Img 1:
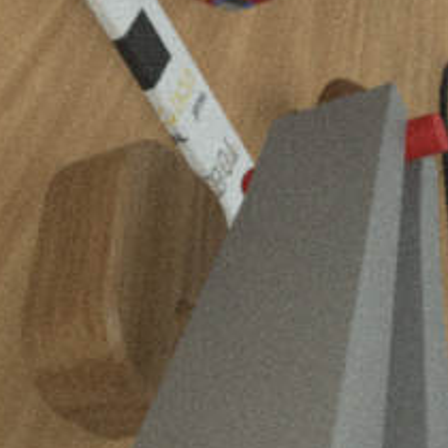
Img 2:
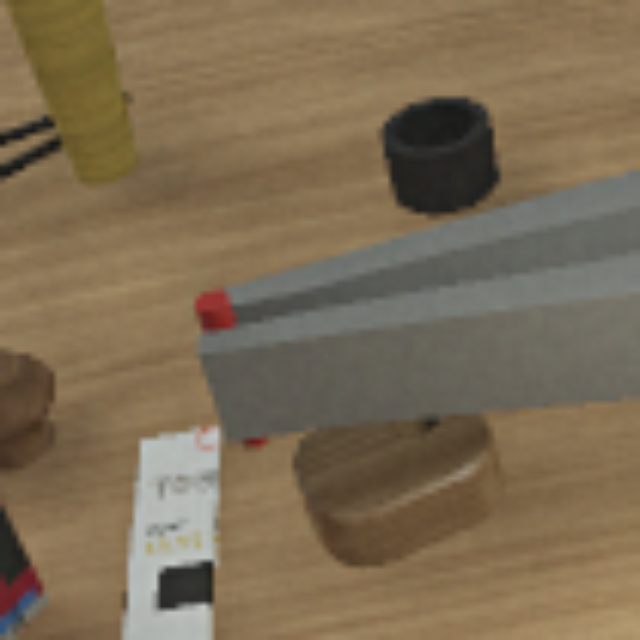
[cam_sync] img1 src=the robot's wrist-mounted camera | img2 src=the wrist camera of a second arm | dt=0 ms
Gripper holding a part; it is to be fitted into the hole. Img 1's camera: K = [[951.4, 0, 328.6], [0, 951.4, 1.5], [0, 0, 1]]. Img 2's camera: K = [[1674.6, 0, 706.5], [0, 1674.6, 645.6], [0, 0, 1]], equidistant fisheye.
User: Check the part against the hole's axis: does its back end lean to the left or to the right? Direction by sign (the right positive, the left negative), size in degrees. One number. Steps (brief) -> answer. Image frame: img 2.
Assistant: Tip at [257, 444]
30 mm back along its center line: [222, 334]
If it were straight, that would be at [221, 334]
The difference has a component of 0.0 px to the right
At about 5.02 px/mm, that's 0.0 / 5.02 = 0.0 mm
Its back end leans asin(0.0 / 30) = 0° that way
So: 0
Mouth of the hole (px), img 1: [191, 326]
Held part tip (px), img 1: [243, 189]
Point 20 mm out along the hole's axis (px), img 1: [309, 296]
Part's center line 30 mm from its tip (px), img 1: [394, 145]
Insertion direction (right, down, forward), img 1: [-0.90, 0.32, 0.30]
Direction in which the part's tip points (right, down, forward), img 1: [-0.90, 0.32, 0.30]
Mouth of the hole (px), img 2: [415, 422]
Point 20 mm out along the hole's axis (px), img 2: [398, 348]
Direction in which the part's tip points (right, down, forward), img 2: [0.06, 0.64, 0.76]
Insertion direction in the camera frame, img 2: [0.06, 0.64, 0.76]
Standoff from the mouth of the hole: 0.2 mm
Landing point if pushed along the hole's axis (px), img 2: [257, 445]
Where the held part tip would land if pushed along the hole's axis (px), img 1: [242, 190]
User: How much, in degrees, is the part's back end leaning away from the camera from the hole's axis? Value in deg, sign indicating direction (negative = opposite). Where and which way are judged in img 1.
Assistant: 0
